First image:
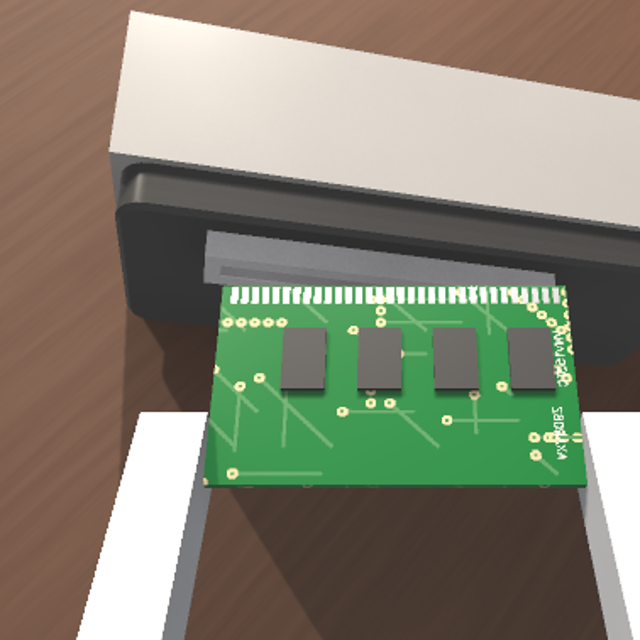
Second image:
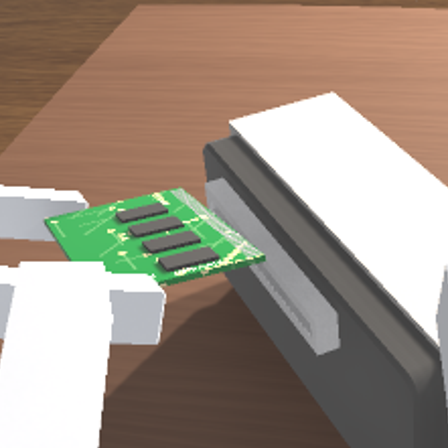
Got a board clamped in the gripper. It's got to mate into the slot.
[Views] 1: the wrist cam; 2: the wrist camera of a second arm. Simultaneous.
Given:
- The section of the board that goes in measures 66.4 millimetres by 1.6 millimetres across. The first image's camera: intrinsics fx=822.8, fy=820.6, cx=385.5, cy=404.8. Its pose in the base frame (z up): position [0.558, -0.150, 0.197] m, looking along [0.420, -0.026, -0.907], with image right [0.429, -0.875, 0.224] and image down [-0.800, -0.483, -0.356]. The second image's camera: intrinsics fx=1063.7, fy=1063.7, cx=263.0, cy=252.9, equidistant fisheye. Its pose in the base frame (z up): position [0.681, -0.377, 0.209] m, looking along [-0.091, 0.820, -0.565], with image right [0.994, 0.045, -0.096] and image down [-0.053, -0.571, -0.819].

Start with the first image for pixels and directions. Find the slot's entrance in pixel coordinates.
(383, 290)
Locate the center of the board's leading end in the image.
(394, 288)
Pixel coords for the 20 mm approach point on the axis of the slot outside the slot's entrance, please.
(382, 374)
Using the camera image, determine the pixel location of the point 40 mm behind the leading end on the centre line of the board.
(395, 480)
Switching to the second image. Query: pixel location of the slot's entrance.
(255, 261)
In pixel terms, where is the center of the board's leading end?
(219, 220)
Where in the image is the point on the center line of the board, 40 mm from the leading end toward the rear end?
(71, 255)
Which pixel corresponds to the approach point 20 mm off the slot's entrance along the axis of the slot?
(187, 284)
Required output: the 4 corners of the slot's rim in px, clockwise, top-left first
(209, 198), (309, 324), (310, 336), (211, 209)
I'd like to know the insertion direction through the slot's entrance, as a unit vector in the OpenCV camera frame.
[0.91, -0.30, 0.28]
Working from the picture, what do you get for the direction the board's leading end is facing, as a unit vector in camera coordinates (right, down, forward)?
[0.92, -0.23, 0.31]
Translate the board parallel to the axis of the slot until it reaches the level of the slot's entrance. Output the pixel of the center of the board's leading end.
(248, 211)
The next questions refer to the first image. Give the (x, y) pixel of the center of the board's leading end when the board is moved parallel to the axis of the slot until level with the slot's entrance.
(394, 251)
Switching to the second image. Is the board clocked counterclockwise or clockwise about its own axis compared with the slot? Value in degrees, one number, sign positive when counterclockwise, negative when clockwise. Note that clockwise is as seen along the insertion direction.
13
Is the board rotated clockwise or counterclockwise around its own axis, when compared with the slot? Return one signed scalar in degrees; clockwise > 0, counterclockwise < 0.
-13
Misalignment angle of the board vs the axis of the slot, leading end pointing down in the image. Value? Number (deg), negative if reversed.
4
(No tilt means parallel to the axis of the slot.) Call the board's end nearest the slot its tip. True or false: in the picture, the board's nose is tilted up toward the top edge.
False
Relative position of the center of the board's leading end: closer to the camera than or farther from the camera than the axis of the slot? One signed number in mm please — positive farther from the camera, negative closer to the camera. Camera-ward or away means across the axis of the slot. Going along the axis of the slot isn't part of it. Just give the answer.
-7.9
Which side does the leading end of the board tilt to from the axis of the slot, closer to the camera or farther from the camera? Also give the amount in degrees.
farther, 2 degrees
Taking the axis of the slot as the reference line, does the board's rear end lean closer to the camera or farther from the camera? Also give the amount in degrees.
closer, 2 degrees
